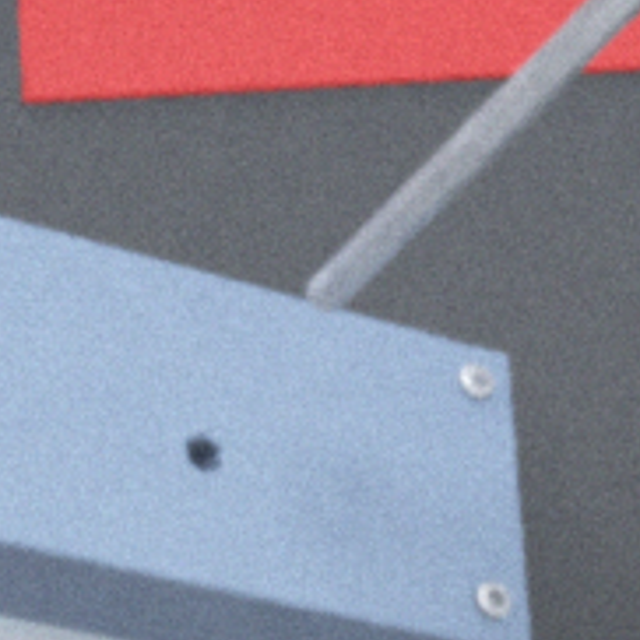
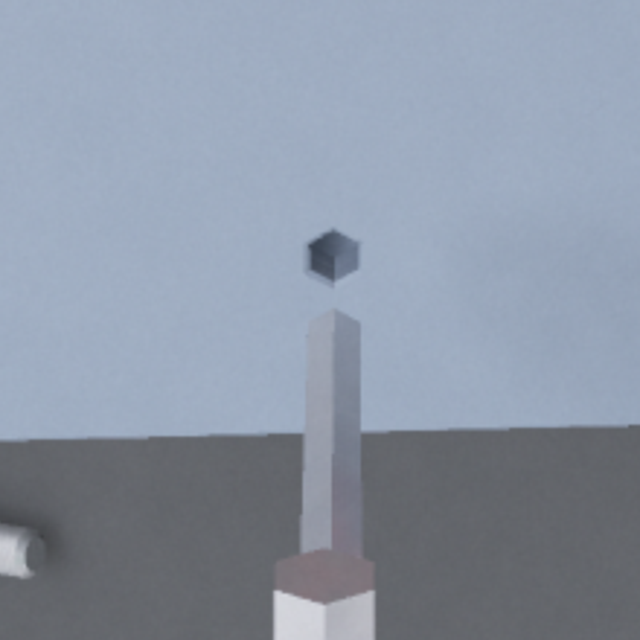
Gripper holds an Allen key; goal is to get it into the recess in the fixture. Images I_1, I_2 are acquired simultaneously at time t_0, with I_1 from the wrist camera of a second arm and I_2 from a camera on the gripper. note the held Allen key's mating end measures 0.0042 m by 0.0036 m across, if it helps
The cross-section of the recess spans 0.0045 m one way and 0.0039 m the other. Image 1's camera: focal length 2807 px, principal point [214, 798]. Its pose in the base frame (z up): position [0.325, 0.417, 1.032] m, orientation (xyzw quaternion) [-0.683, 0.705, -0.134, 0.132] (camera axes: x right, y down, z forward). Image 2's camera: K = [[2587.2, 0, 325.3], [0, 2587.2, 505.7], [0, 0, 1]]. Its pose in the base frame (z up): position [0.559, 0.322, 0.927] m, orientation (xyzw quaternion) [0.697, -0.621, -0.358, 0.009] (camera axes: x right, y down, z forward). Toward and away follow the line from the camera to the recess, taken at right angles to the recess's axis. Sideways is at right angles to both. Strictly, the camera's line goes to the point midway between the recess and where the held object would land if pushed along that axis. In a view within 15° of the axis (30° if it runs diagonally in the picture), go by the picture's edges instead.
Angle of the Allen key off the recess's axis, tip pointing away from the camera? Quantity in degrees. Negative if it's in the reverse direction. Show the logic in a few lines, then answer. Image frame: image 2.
If it were straight, the Allen key would be seen about 27° from end-on
It's seen about 25° from end-on
Its tail end leans 27 - 25 = 2° nearer to the camera, so its tip points further from the camera
=> 2
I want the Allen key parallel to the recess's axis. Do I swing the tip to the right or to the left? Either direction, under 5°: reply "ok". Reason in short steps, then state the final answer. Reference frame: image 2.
Tip at [334, 333]
30 mm back along its center line: [331, 548]
If it were straight, that would be at [334, 561]
The difference has a component of 3.0 px to the left
At about 16.78 px/mm, that's 3.0 / 16.78 = 0.2 mm
Its tail end leans asin(0.2 / 30) = 0° that way
=> ok
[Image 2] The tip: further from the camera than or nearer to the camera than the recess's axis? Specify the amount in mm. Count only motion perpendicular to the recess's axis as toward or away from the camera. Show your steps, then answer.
Image 2: tip at [334, 333], recess at [334, 258]
Image 1: tip at [322, 298], recess at [206, 453]
Let g be the gap along the axis, d the offset away from image 2's camera, and s the offset to the right in image 2
s ≈ 0.0 mm
In image 2 it looks 5.2 mm out along the axis: 0.43 g + 0.9 d = 5.2
In image 1 it looks 19.1 mm out along the axis: 0.65 g - 0.58 d + 0.5 s = 19.1
Solving: g = 24.2 mm, d = -5.8 mm
=> 5.8 mm nearer
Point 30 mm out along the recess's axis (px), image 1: [353, 320]
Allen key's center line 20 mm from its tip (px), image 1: [428, 191]
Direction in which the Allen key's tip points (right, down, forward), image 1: [-0.48, 0.37, 0.80]
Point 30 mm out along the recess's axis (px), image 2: [334, 444]
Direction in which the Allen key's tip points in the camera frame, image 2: [0.01, -0.48, 0.88]
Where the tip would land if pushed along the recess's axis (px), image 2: [333, 191]
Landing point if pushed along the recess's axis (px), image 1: [205, 407]
